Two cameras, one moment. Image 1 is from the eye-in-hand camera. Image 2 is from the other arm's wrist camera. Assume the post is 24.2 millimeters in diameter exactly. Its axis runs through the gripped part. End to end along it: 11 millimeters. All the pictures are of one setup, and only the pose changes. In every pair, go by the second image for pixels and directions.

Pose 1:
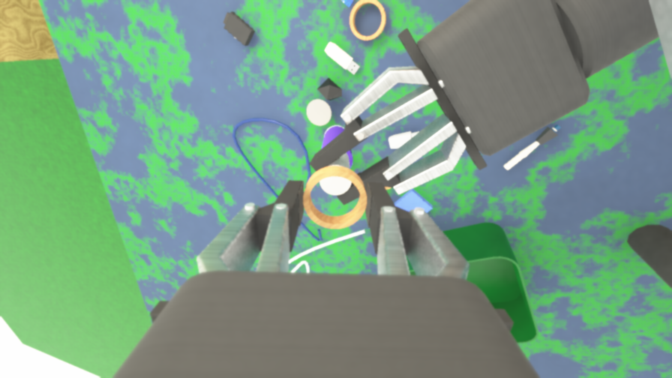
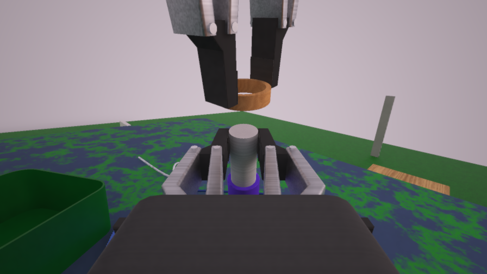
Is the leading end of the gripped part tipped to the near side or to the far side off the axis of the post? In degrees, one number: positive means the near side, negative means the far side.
0.0
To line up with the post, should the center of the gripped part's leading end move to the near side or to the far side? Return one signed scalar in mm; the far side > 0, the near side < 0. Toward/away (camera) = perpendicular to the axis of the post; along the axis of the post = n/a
0.0

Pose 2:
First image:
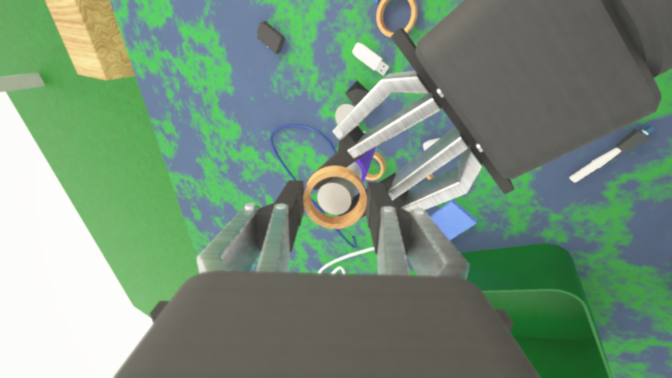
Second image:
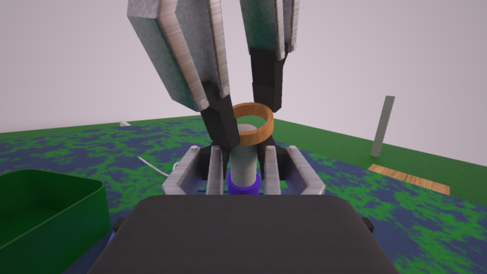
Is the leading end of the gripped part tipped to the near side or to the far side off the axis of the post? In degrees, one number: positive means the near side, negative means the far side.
-10.4
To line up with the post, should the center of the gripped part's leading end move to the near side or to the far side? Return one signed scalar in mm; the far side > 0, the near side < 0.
5.8

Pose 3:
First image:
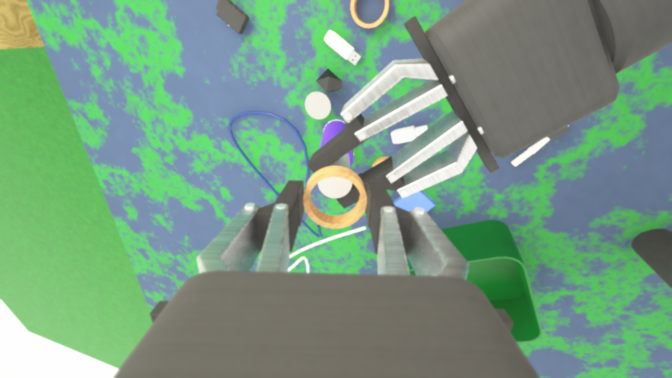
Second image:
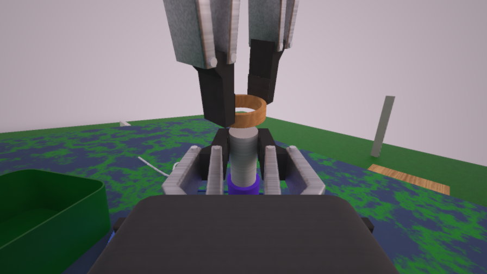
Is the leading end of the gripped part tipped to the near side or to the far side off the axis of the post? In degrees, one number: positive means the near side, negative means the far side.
-0.4
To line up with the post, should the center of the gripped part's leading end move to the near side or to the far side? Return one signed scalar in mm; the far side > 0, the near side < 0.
-1.5

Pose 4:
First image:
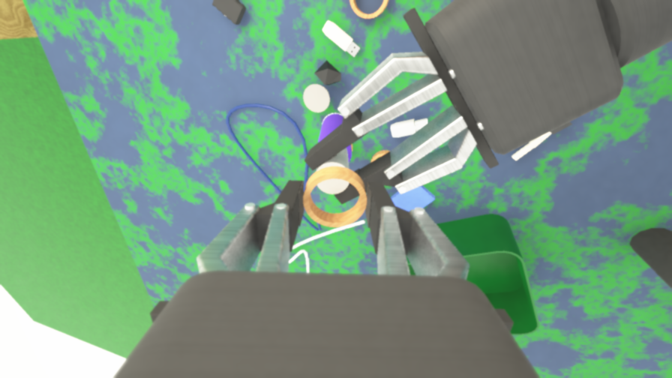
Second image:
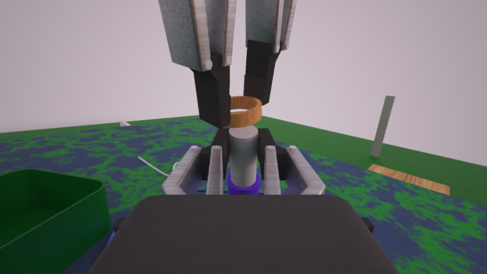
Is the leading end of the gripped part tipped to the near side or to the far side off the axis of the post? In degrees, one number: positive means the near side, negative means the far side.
2.6
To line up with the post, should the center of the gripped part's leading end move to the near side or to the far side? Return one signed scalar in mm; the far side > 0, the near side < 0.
-1.7

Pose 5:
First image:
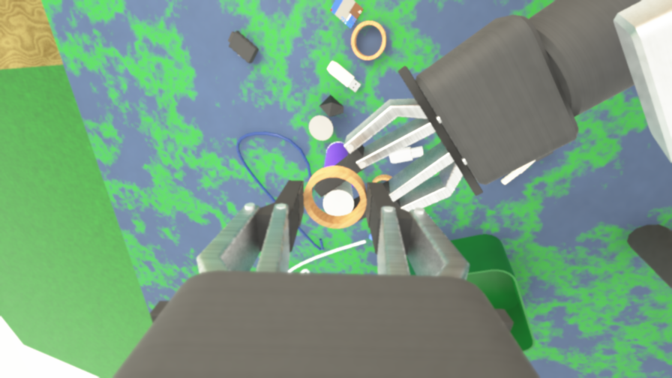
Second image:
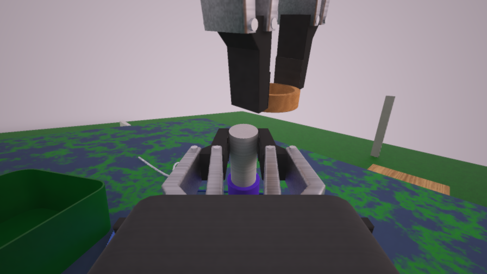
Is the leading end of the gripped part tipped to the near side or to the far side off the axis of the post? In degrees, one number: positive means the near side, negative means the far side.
6.4
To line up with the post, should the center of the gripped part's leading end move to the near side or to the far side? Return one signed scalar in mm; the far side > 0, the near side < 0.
10.5
